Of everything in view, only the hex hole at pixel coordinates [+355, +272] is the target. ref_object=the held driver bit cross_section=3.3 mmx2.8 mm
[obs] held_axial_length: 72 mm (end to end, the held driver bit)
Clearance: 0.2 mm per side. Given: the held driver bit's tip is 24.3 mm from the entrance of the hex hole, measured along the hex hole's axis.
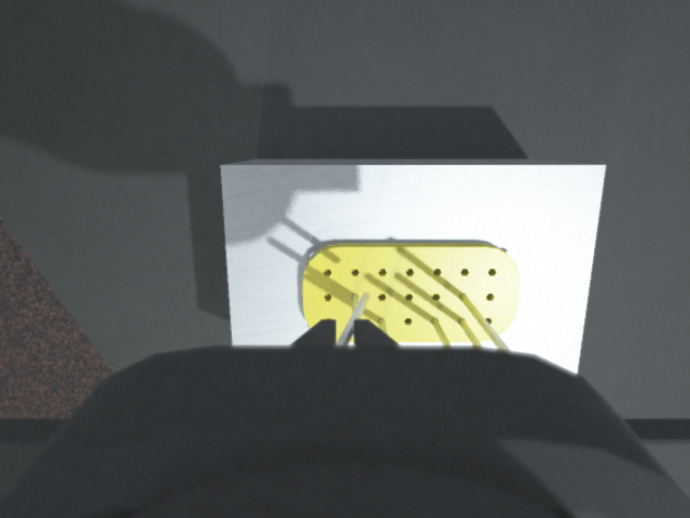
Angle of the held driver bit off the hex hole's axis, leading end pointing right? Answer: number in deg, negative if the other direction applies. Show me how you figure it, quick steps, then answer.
Leading end at (366, 295)
50 mm back along its center line: (347, 333)
If it were straight, that would be at (375, 354)
The difference has a component of 24.8 px left
At about 3.63 px/mm, that's 24.8 / 3.63 = 6.8 mm
Its back end leans asin(6.8 / 50) = 8° that way, so its leading end points right
Answer: +8
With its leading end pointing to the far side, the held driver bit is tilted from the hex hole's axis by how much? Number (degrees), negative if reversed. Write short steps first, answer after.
Leading end at (366, 295)
50 mm back along its center line: (347, 333)
If it were straight, that would be at (375, 354)
The difference has a component of 22.9 px to the near side
At about 3.35 px/mm, that's 22.9 / 3.35 = 6.8 mm
Its back end leans asin(6.8 / 50) = 8° that way, so its leading end points to the far side
Answer: +8
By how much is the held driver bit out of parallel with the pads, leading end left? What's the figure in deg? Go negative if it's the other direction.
-9
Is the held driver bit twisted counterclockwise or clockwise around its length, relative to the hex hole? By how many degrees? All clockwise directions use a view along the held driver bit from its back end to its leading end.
Can't tell exactly from this view: probably between 31° clockwise and 4° counterclockwise. A closer look or another angle would help.
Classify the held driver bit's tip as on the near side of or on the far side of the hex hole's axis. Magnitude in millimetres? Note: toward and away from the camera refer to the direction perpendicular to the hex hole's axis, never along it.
2.8 mm to the far side
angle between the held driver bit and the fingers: 16°
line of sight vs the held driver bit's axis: 13°
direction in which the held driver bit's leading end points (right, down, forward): [0.15, -0.13, 0.98]
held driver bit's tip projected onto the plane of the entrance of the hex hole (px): (363, 277)
